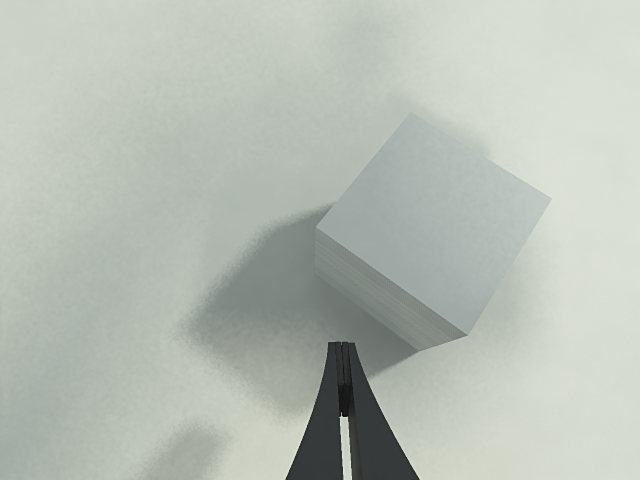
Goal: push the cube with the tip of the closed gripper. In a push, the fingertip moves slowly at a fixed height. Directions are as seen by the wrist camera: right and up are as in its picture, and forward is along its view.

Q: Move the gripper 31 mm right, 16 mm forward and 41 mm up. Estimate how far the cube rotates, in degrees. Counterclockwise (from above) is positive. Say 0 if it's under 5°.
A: 0

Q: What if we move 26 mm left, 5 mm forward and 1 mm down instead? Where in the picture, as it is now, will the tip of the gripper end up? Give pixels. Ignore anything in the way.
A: [264, 357]

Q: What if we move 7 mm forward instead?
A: [339, 351]
